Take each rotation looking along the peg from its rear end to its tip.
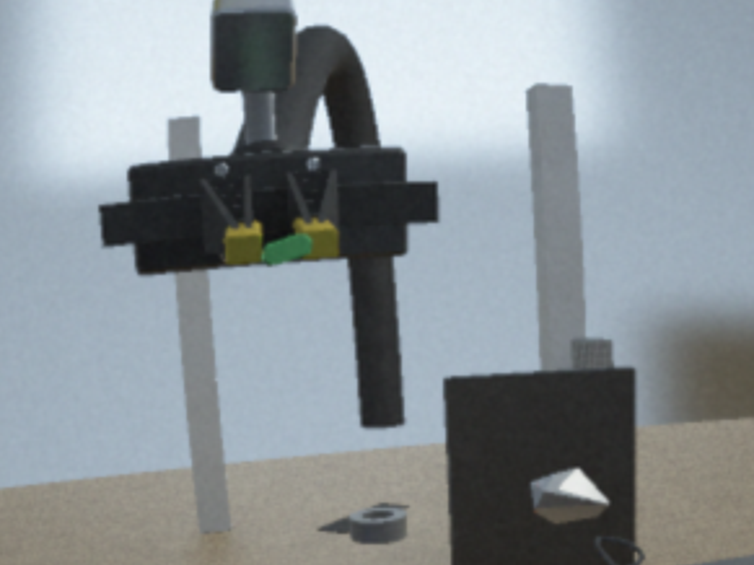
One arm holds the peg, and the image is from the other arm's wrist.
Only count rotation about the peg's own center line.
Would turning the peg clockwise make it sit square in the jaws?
No
